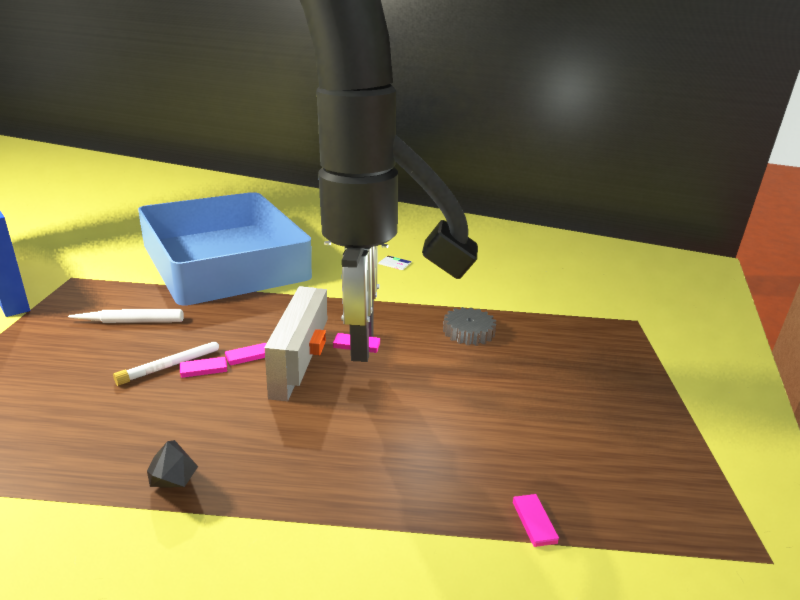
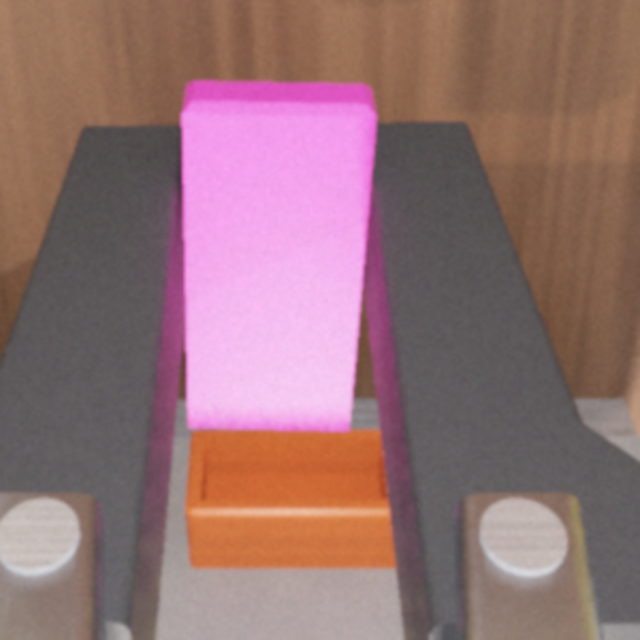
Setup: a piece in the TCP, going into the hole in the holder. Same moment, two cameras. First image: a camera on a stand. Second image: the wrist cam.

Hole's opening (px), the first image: (322, 342)
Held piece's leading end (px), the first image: (334, 340)
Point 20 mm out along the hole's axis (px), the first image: (346, 344)
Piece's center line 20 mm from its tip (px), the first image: (358, 343)
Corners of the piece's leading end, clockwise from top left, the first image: (336, 334), (336, 337), (332, 346), (332, 343)
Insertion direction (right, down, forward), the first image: [-0.99, -0.09, 0.06]
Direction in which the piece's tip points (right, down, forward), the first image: [-0.99, -0.11, 0.09]
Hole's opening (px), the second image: (293, 468)
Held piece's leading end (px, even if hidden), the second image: (268, 416)
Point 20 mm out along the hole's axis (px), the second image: (292, 324)
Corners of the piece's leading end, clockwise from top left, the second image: (198, 402), (338, 405), (339, 430), (196, 427)
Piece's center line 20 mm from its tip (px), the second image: (273, 257)
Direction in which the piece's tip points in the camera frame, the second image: [-0.01, 0.85, 0.52]
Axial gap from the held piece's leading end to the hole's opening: 9.5 mm
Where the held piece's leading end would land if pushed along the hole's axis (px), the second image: (269, 481)
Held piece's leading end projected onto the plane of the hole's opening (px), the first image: (323, 339)

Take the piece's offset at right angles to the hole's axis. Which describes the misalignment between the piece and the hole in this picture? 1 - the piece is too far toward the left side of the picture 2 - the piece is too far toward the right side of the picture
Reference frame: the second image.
1

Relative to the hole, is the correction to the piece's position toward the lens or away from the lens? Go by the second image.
Away from the lens

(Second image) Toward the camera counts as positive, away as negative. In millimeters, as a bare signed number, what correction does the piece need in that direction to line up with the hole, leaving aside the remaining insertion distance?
-1.9

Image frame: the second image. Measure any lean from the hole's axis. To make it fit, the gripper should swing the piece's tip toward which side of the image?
Right

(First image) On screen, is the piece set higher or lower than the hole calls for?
higher
